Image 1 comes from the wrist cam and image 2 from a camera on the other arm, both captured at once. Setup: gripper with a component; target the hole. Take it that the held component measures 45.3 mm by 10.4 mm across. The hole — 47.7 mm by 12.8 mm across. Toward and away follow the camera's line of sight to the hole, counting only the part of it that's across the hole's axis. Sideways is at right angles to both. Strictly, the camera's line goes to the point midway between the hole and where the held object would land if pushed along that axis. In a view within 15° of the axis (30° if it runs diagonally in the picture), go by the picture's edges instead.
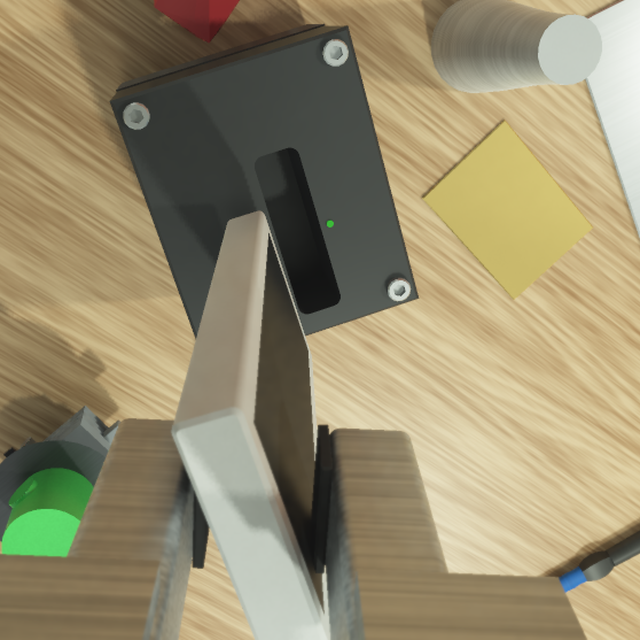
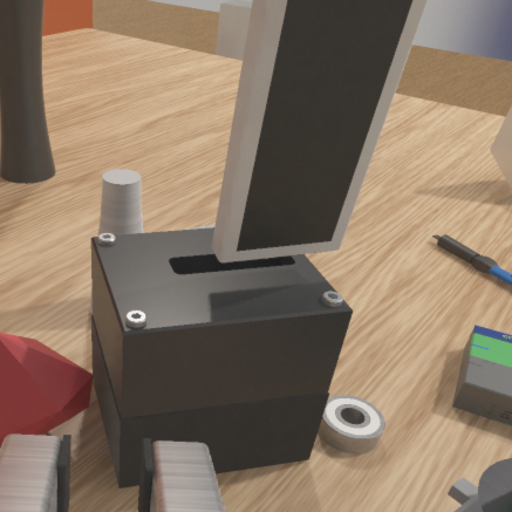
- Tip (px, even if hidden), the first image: [270, 292]
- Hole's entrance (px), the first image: [298, 233]
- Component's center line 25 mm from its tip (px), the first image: [268, 324]
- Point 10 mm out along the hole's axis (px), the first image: [304, 242]
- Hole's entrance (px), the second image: [232, 261]
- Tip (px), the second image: [275, 249]
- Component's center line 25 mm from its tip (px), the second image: [292, 186]
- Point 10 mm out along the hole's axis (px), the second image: [235, 237]
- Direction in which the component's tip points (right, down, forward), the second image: [-0.04, 0.69, 0.72]
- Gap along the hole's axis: 11 mm
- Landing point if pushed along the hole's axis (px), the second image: [270, 276]
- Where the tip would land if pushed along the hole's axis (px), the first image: [266, 280]
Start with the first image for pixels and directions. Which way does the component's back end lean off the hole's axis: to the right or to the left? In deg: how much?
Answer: Left, 7.4°
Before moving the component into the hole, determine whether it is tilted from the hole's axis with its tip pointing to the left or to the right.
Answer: Right
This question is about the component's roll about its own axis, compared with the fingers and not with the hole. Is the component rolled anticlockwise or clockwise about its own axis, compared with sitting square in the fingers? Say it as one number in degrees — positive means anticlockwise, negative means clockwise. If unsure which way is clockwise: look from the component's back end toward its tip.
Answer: 20.6
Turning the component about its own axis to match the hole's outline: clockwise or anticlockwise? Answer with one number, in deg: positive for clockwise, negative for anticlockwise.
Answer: 0.9
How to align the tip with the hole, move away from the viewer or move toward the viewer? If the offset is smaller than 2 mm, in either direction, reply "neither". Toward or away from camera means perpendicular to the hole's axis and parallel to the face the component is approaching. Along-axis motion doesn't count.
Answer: Toward
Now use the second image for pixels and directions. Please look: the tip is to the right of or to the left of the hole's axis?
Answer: Right
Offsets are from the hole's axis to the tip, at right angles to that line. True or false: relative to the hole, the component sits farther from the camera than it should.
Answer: False
